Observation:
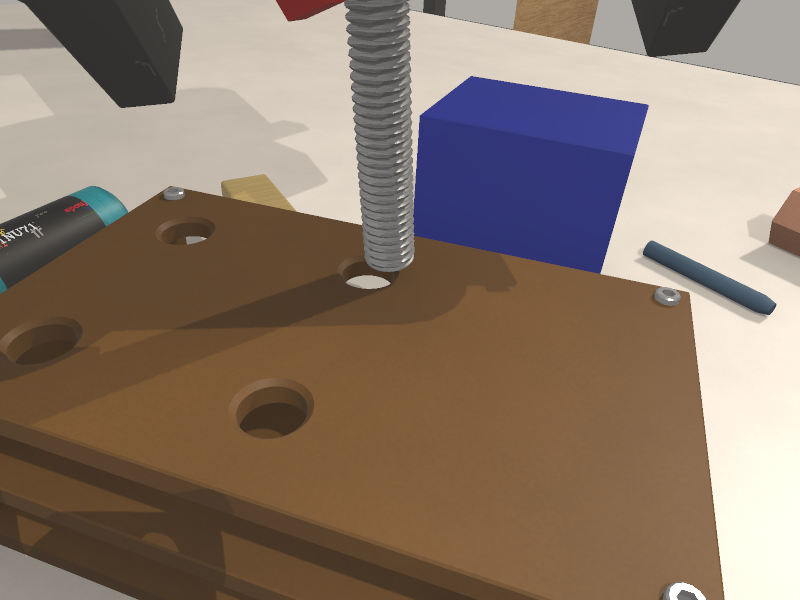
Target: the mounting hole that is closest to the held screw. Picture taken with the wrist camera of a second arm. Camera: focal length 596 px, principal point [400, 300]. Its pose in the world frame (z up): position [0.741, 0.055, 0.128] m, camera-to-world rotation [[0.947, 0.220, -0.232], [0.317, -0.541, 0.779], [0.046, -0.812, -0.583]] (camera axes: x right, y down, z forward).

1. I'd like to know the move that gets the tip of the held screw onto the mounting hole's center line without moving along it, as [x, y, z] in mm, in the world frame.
[-4.6, -2.0, 0.0]
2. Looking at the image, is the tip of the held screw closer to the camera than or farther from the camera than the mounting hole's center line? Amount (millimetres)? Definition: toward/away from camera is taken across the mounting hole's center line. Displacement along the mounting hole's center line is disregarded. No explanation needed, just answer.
0 mm
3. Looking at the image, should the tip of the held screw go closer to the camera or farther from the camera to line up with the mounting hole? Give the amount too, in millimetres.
0 mm
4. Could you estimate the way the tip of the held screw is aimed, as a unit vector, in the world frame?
[0.04, 0.10, -0.99]
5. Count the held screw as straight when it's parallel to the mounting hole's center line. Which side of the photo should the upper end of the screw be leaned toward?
The right.
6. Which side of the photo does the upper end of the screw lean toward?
The left.
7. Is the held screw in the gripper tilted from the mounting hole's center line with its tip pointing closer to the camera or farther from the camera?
Farther
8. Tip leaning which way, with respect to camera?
Away from the camera.
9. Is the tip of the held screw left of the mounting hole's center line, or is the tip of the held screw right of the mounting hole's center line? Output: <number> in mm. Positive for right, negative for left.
5
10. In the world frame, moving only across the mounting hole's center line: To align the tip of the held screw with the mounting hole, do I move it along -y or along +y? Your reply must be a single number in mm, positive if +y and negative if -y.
-2
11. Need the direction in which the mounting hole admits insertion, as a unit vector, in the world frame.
[0.00, 0.00, -1.00]
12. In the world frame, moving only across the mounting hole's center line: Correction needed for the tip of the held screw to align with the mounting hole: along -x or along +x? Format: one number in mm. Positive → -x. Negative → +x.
5
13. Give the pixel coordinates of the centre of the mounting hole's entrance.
[368, 271]
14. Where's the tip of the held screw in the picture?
[389, 258]
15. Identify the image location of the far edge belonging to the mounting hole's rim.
[369, 257]
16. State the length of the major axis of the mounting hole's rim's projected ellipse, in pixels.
53 px
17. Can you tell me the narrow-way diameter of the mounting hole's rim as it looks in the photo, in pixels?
29 px
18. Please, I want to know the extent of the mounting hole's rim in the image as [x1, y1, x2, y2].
[341, 257, 394, 285]
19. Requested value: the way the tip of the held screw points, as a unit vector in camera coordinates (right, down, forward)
[0.03, 0.76, 0.65]
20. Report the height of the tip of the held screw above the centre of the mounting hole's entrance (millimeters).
4 mm
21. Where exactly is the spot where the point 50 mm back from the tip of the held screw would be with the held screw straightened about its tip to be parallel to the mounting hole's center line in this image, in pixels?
[399, 33]
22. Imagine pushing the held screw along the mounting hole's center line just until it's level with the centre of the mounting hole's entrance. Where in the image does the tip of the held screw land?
[389, 270]
